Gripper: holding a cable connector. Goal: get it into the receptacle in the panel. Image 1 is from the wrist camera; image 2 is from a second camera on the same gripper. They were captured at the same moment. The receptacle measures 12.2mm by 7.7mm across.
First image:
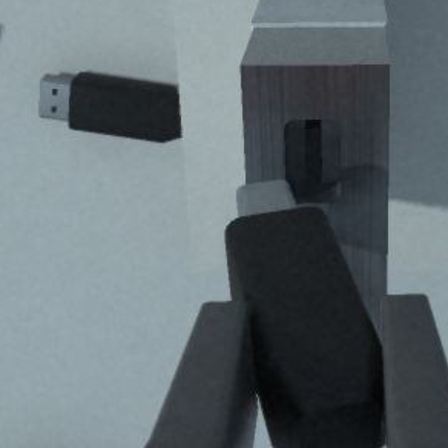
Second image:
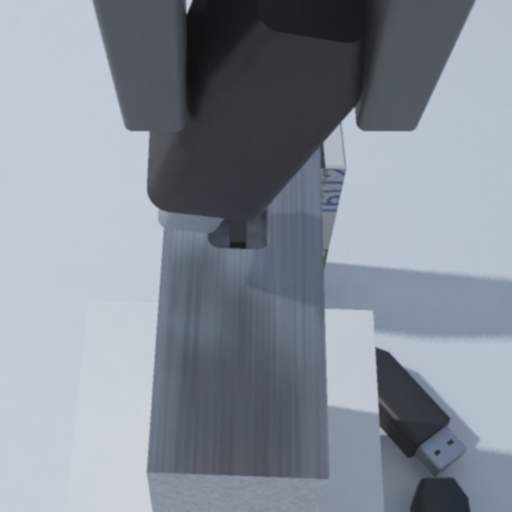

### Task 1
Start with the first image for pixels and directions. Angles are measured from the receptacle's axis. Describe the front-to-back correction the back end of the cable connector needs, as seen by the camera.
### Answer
Leaning toward the camera

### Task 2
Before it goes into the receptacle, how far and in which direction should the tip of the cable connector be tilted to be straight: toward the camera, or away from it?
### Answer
11° away from the camera

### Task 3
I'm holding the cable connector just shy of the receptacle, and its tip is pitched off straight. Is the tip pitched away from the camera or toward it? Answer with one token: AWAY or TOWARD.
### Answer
TOWARD

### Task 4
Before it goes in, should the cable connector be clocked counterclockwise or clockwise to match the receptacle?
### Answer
clockwise

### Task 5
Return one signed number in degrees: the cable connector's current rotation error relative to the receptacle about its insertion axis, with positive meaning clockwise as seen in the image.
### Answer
-2

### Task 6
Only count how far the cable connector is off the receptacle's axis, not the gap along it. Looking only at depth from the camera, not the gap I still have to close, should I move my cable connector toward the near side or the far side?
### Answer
Toward the near side.

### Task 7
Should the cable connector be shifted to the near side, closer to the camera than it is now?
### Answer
Yes

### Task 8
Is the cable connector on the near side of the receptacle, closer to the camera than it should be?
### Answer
No

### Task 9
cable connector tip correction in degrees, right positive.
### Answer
16

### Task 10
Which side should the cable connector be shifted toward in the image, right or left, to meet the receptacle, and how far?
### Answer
Right, 5 mm
